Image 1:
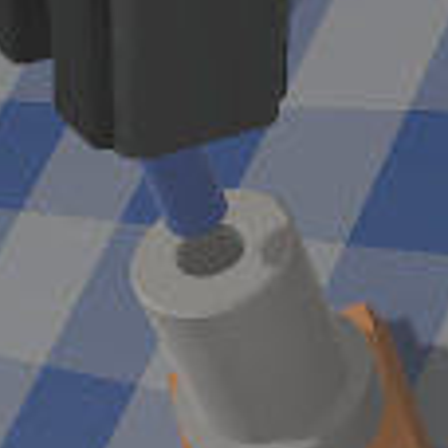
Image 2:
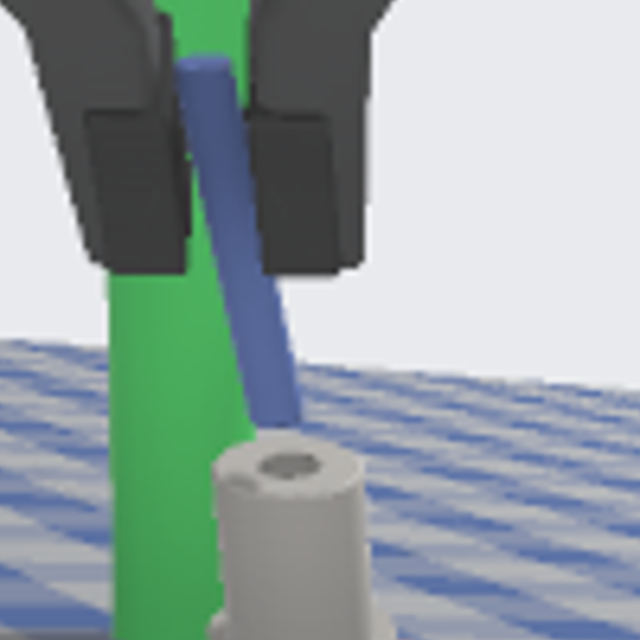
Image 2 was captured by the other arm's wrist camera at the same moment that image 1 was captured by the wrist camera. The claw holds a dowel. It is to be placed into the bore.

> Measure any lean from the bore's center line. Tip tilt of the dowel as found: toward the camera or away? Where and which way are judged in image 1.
As found, the tip is tilted 7° away from the camera.
